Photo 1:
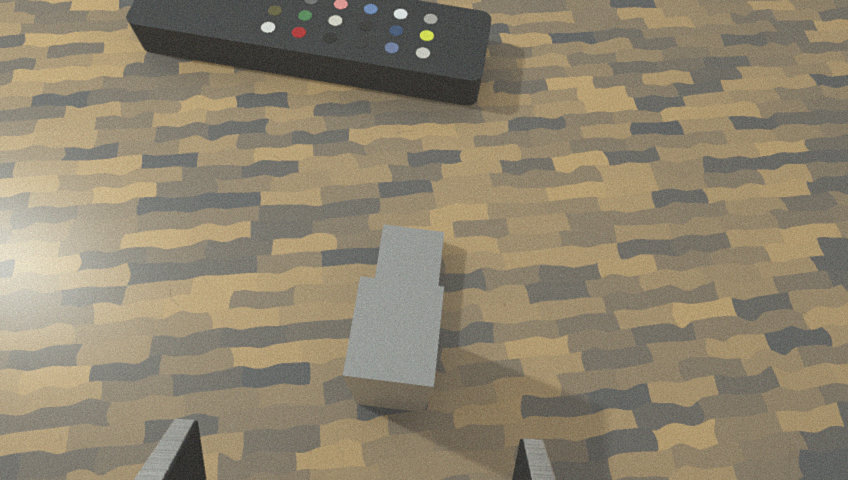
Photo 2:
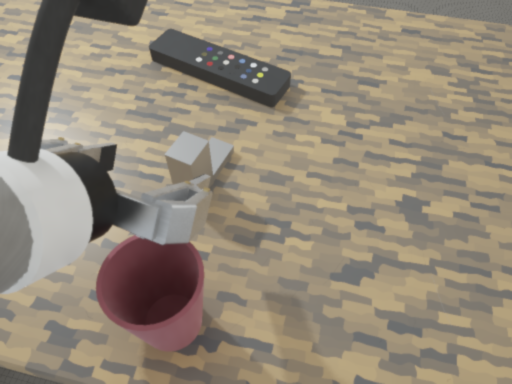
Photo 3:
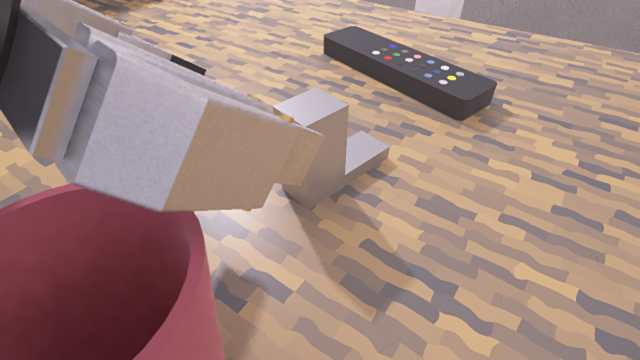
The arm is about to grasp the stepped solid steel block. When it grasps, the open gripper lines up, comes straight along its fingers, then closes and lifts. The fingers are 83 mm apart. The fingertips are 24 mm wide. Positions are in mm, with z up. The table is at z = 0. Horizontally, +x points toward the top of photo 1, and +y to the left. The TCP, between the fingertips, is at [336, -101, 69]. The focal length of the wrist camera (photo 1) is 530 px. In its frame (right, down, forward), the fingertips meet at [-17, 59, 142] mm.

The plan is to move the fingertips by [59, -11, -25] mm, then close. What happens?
It's held firmly, and lifts cleanly.

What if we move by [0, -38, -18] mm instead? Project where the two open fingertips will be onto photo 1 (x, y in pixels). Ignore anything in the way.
[351, 457] and [625, 472]

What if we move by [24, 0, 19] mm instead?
[195, 347] and [522, 367]

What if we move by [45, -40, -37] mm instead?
[367, 327] and [590, 340]

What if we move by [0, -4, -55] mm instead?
[264, 461] and [493, 474]

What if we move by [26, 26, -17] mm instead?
[150, 367] and [414, 382]

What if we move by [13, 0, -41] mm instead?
[248, 418] and [487, 432]

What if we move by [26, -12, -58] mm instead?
[295, 387] and [508, 400]
